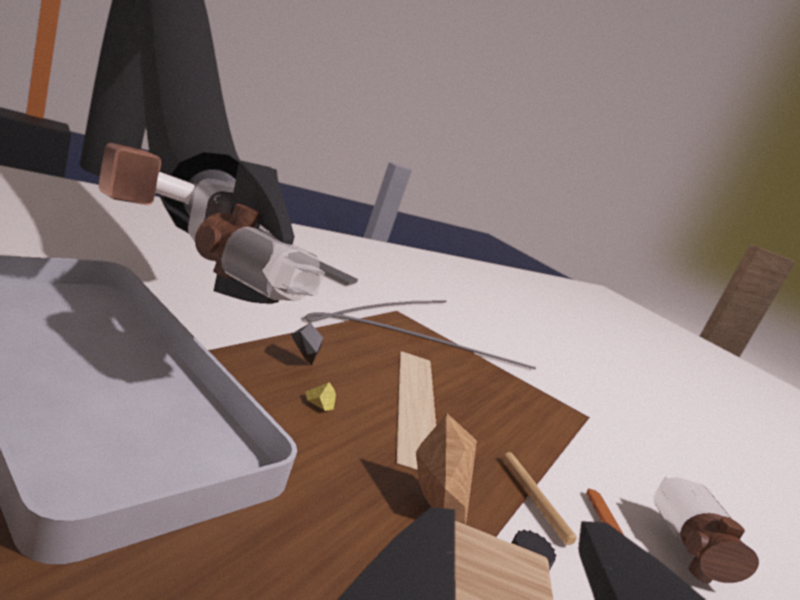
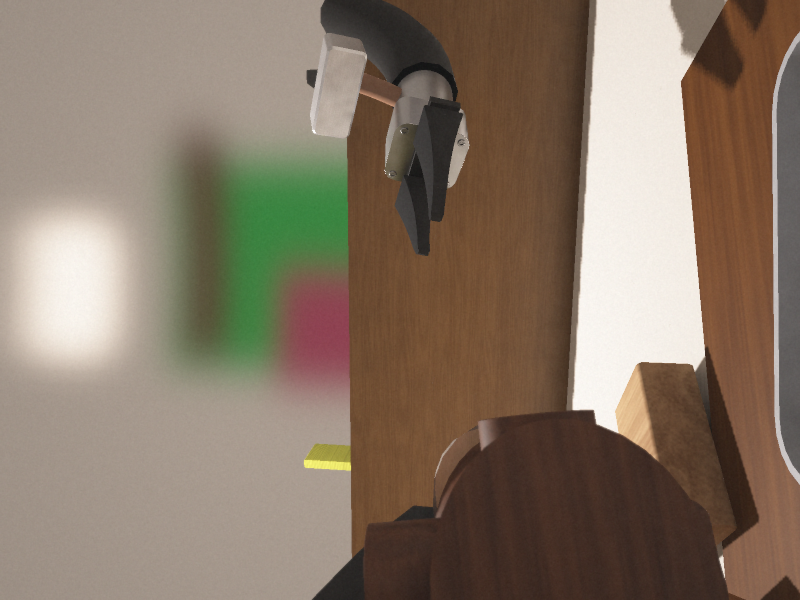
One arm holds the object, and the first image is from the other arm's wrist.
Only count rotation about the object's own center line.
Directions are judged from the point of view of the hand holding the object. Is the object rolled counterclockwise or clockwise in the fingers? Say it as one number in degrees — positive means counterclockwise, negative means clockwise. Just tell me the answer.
9
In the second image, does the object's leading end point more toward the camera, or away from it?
away
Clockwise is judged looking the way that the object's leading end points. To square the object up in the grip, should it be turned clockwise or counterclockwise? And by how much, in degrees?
clockwise, 9°
